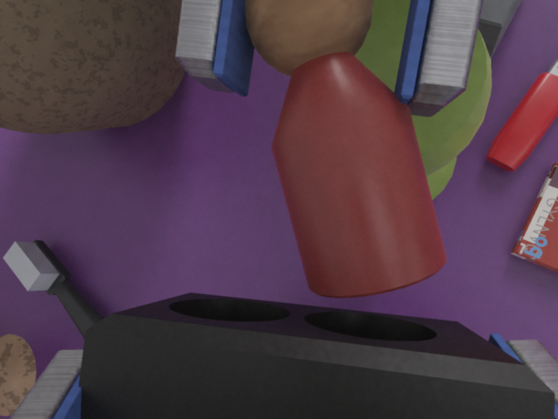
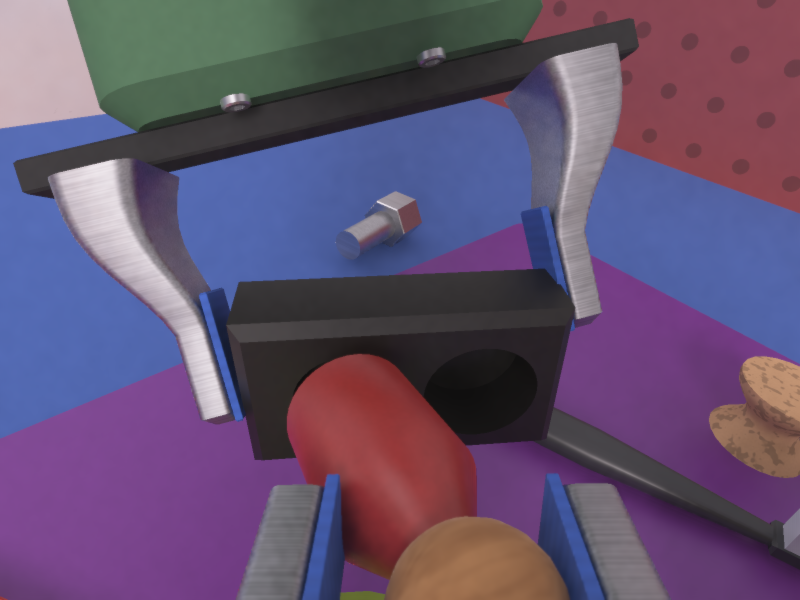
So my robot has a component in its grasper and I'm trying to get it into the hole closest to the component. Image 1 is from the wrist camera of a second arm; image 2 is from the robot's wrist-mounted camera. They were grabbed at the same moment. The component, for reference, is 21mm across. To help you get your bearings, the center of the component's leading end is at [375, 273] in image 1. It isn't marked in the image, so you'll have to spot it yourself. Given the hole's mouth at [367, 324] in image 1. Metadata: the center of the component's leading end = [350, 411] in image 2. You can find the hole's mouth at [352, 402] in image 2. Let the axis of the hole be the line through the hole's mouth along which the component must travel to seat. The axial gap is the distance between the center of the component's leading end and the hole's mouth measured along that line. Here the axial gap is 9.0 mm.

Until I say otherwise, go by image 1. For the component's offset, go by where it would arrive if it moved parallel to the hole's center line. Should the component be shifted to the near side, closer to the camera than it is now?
No

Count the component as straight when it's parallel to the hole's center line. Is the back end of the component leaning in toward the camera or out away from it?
toward

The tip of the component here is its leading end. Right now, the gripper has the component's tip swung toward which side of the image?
Right

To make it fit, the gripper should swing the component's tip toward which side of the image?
Left

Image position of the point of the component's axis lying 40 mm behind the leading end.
[309, 16]

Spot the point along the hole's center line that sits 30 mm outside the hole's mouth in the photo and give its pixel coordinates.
[377, 151]

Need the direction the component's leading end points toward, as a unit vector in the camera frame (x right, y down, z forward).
[0.26, 0.96, 0.05]

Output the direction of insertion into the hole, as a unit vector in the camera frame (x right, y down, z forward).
[-0.08, 0.99, -0.10]

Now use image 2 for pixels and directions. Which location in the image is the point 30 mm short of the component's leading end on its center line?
[430, 541]

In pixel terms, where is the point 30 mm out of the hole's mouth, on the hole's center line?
[356, 555]

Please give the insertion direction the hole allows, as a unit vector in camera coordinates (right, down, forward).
[-0.10, -0.55, 0.83]

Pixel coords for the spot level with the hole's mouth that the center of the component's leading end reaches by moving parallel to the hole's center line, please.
[349, 375]

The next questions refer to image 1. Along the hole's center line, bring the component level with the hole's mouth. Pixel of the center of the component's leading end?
[371, 332]

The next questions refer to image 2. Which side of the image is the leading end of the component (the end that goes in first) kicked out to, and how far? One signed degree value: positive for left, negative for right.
17°

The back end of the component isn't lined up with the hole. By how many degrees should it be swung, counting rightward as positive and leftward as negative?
-17°
